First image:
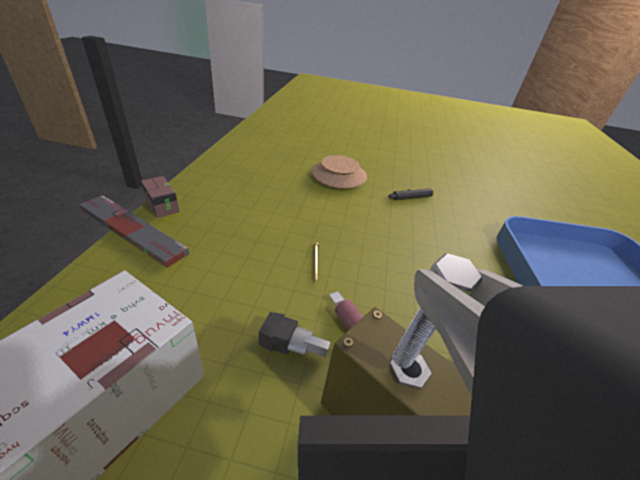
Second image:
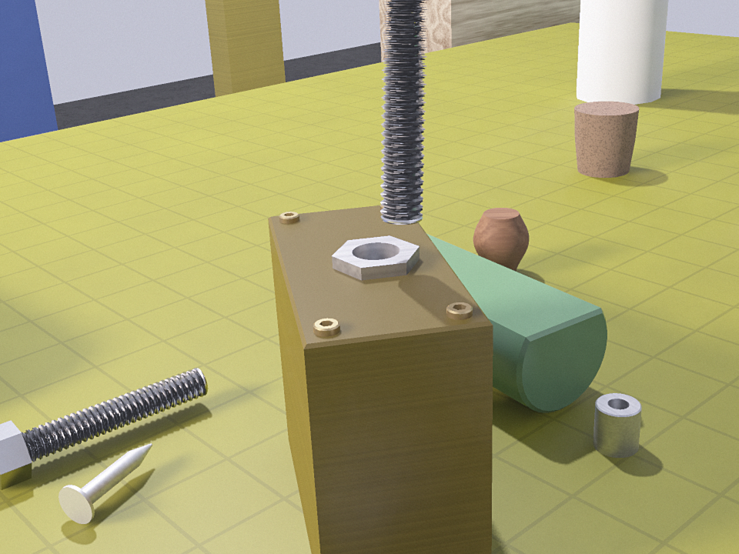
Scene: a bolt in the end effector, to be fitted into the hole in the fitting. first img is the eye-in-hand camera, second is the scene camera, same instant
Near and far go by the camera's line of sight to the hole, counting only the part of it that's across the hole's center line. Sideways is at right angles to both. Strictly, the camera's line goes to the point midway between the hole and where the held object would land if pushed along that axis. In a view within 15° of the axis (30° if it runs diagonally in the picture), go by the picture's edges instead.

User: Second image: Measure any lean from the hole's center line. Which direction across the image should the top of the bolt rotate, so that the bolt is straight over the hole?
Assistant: Left
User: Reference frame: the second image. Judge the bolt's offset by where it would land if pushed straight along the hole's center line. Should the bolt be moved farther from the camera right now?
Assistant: Yes
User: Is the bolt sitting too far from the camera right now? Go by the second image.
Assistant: No
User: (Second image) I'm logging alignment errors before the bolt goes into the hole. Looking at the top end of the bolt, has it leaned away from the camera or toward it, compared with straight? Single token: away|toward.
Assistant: away
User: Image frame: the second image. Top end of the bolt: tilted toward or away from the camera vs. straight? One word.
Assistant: away
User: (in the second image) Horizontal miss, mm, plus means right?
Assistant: 6 mm
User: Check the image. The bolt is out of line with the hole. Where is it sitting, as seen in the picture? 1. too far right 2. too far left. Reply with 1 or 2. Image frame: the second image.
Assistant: 1
